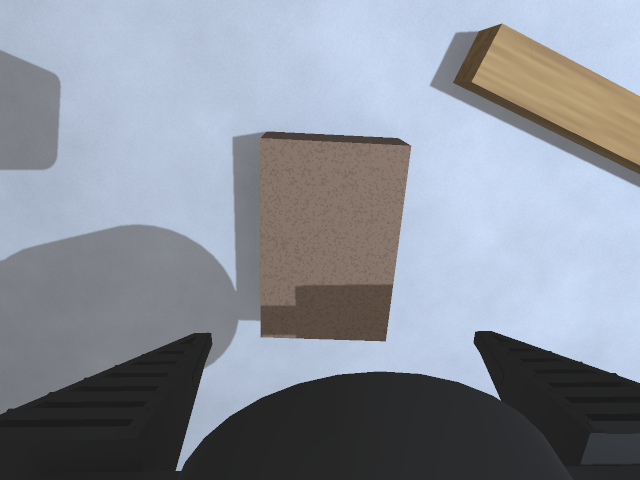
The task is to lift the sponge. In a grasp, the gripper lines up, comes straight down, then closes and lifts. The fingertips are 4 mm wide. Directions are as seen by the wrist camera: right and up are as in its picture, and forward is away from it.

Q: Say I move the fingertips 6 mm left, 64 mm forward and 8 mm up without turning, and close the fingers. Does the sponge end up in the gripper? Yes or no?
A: Yes

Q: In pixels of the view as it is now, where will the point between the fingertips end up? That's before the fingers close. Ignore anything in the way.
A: (324, 289)

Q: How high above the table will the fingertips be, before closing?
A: 15 mm

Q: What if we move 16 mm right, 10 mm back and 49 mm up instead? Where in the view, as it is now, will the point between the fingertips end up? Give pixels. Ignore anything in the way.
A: (397, 183)

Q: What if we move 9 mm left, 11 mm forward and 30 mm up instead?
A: (316, 244)
